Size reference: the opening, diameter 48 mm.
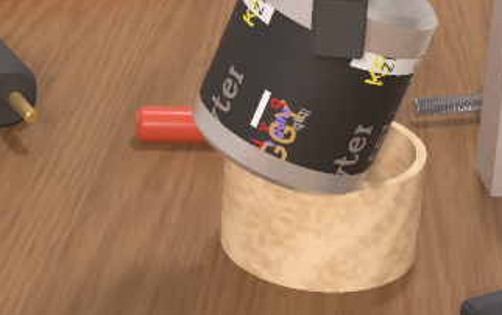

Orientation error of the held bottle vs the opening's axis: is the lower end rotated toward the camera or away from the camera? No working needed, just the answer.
Toward

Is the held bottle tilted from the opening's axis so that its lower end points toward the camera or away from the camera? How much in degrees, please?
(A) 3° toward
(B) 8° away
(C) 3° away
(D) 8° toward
A

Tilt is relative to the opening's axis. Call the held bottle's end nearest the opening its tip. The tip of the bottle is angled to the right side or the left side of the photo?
It is angled to the left side.

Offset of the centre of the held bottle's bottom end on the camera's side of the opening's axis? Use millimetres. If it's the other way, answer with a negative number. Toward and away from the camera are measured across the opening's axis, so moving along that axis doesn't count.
20.3

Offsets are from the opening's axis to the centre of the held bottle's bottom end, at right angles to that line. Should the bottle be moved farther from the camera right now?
Yes

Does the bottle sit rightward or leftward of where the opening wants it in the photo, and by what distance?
Leftward, 12.8 mm

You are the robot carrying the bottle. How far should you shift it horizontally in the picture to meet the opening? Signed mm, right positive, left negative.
+12.8 mm
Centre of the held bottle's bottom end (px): (275, 149)
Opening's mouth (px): (325, 144)
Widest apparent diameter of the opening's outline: 181 px
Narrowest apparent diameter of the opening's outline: 76 px
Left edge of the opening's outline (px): (235, 137)
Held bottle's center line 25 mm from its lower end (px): (314, 61)
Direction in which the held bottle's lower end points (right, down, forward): [-0.37, 0.89, 0.25]
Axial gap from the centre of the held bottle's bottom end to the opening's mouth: 7.1 mm
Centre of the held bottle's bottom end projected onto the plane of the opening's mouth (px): (273, 174)
